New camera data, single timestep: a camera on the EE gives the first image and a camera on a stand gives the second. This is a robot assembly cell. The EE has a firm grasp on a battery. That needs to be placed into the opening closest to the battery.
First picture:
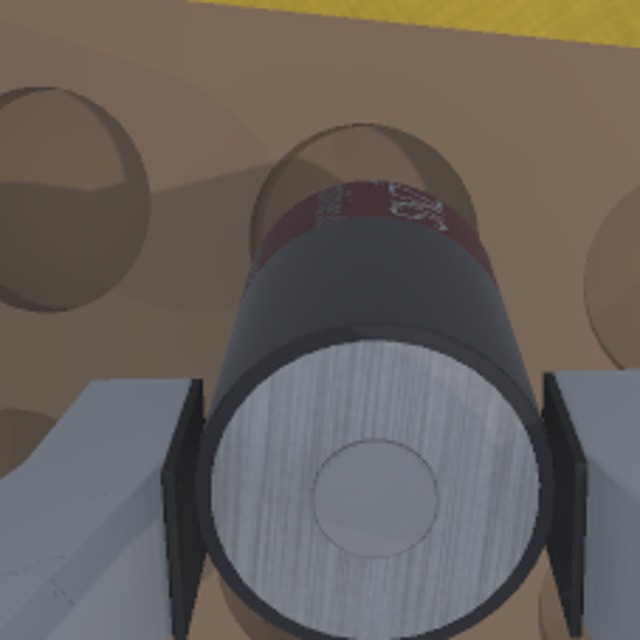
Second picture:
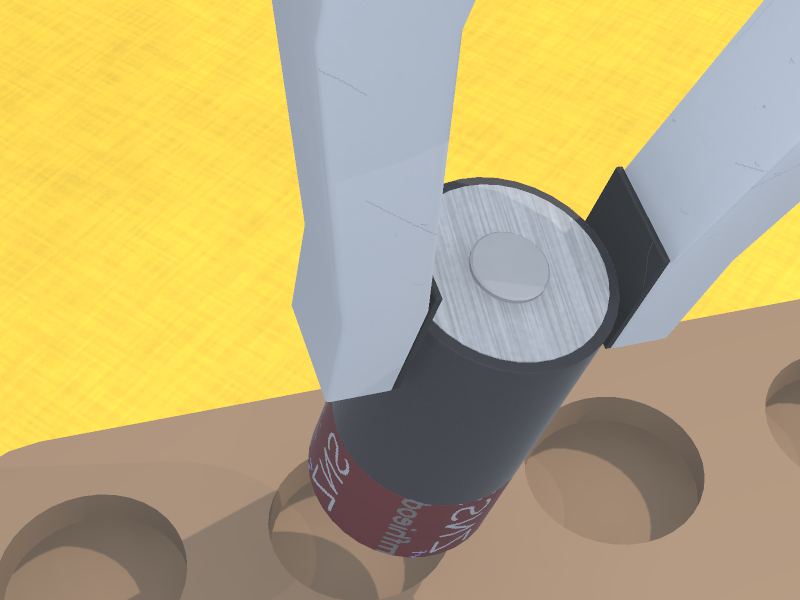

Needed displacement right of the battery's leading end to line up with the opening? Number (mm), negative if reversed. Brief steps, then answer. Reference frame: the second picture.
Tip at [401, 469], opening at [360, 519]
Gap along the axis ≈ 22.9 mm
Pushed straight in, it lands at [400, 540]
Its miss has a component of 39.8 px right
Scale that way ≈ 5.4 px/mm
Offset = 39.8 / 5.4 = 7.4 mm
Final answer: -7.4
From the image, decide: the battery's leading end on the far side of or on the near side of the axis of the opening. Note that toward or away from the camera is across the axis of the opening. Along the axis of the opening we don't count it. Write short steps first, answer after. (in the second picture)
Tip at [401, 469], opening at [360, 519]
Gap along the axis ≈ 22.9 mm
Pushed straight in, it lands at [400, 540]
Its miss has a component of 21.7 px to the near side
Scale that way ≈ 4.61 px/mm
Offset = 21.7 / 4.61 = 4.7 mm
Final answer: near side
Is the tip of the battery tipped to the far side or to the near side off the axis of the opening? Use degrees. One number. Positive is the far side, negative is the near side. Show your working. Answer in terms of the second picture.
Tip at [401, 469]
50 mm back along its center line: [485, 312]
If it were straight, that would be at [405, 272]
The difference has a component of 32.3 px to the near side
At about 5.12 px/mm, that's 32.3 / 5.12 = 6.3 mm
Its back end leans asin(6.3 / 50) = 7° that way, so its tip points to the far side
Final answer: 7
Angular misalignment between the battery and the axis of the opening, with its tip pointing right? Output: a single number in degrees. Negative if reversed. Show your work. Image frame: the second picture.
Tip at [401, 469]
50 mm back along its center line: [485, 312]
If it were straight, that would be at [405, 272]
The difference has a component of 79.1 px right
At about 6.87 px/mm, that's 79.1 / 6.87 = 11.5 mm
Its back end leans asin(11.5 / 50) = 13° that way, so its tip points left
Final answer: -13
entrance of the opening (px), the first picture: [362, 241]
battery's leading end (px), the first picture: [371, 303]
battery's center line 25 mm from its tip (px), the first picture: [372, 365]
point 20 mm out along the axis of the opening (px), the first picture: [335, 249]
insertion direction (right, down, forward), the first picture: [0.16, -0.14, 0.98]
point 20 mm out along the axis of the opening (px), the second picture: [359, 456]
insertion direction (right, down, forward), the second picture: [-0.01, 0.66, 0.75]
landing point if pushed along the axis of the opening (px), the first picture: [398, 289]
